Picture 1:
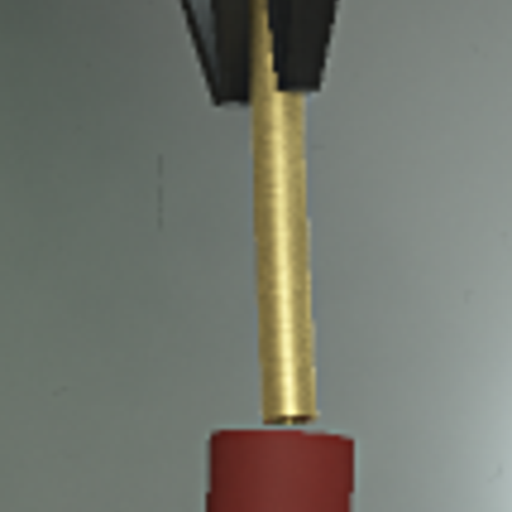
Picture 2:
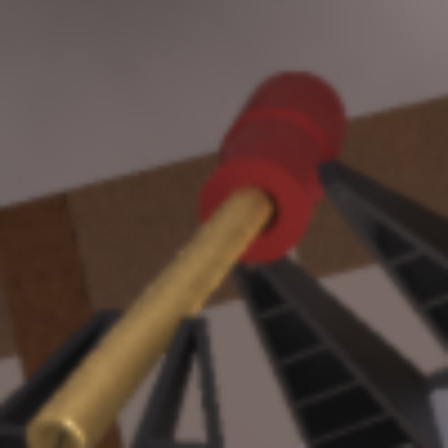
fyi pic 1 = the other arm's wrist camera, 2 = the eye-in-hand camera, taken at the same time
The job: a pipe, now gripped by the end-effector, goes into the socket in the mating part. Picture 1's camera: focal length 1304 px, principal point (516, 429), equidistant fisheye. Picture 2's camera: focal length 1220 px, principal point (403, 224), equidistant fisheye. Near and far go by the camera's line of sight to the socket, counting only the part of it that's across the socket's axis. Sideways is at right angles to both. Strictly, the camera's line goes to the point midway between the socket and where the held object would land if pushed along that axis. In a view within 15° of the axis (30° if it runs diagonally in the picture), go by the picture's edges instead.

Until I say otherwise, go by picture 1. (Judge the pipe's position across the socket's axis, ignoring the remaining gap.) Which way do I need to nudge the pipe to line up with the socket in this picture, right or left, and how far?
Left, 0.9 mm
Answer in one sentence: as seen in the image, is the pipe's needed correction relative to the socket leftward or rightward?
Its needed correction is leftward.
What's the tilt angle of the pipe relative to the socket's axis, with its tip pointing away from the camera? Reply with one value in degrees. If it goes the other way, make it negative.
-4
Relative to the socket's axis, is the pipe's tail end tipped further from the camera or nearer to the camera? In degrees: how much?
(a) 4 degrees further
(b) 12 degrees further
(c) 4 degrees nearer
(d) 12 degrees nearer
a
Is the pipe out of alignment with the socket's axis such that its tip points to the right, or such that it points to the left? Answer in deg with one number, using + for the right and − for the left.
+5
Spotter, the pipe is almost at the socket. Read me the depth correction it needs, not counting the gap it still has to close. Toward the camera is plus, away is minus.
+1.4 mm
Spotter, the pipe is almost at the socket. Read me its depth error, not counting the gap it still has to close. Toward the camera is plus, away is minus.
-1.4 mm
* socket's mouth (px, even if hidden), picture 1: (281, 438)
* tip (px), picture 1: (289, 420)
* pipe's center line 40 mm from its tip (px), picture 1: (277, 127)
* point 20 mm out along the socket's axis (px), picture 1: (289, 281)
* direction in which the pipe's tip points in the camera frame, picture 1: [0.08, 0.98, -0.17]
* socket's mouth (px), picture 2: (252, 211)
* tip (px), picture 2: (249, 206)
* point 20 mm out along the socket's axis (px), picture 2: (231, 256)
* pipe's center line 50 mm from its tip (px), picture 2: (141, 337)
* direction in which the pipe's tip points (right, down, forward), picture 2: [0.16, -0.34, 0.93]
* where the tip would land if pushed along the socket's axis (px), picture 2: (251, 201)
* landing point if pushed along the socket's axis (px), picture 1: (289, 439)
